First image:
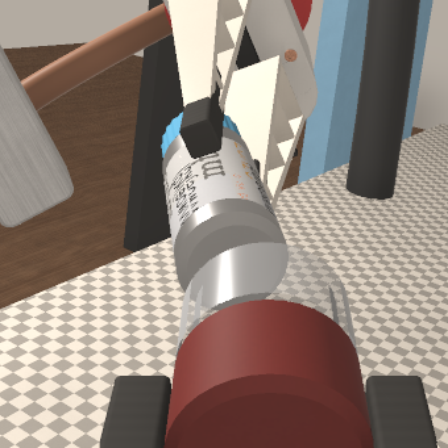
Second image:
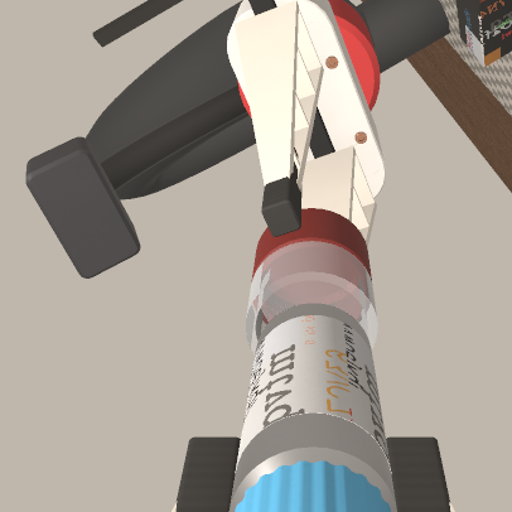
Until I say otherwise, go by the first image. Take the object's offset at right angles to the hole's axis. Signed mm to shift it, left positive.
-6 mm
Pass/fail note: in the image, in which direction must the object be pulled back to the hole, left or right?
Right
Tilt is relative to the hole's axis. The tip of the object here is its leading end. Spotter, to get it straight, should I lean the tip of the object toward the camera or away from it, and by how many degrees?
Away from the camera, 4°
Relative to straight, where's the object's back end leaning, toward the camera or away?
It's leaning away from the camera.
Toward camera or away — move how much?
3 mm toward the camera.
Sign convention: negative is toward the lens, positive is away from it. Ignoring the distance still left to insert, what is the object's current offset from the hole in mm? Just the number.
3
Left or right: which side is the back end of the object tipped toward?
Left
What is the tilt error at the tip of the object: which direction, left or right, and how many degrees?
Right, 10°
